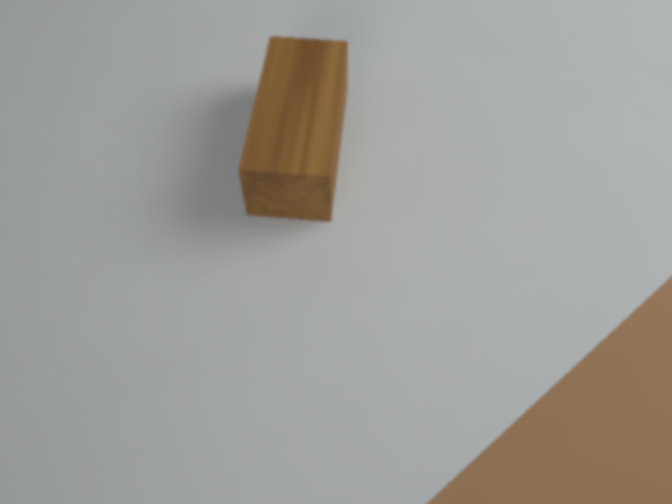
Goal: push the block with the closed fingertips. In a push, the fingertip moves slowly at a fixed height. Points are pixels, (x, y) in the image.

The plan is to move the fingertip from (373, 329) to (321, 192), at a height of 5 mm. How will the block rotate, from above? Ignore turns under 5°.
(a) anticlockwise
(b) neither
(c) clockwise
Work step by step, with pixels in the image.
In the image, it goes mostly up.
The center of mass is at (299, 124). Projected to the push's height, it's at (300, 136).
The push's line passes through the center of mass.
Pushing up, through the center of mass, slides it with almost no turn.
Answer: b
